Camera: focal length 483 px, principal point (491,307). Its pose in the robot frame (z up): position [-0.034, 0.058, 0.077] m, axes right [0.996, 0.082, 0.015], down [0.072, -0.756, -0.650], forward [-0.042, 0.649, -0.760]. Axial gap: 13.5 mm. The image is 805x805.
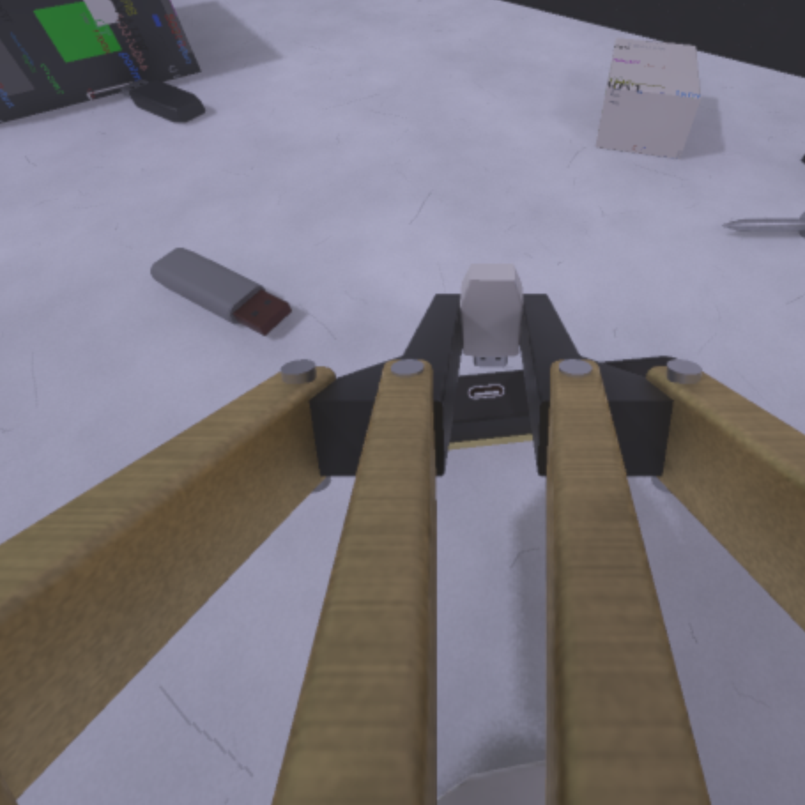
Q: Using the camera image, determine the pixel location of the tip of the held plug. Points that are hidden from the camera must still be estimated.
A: (490,363)

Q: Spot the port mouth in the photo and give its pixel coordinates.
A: (486,391)

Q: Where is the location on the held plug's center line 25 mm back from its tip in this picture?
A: (491,289)

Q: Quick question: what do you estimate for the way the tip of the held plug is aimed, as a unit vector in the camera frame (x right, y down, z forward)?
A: [-0.01, 0.70, 0.72]

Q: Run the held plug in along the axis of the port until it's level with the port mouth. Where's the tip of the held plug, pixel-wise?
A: (490,395)

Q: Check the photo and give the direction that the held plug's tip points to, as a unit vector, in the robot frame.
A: [0.01, -0.06, -1.00]

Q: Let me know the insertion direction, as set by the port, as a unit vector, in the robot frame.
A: [0.02, -0.08, -1.00]

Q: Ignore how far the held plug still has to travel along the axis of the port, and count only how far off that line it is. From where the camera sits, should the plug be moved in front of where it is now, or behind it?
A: behind

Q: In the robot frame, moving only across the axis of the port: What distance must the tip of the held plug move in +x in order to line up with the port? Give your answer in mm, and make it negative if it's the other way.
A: -1.1

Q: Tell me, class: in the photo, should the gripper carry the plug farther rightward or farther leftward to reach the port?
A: It should carry it farther leftward.

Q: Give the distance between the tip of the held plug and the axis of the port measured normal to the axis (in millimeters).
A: 1.6 mm
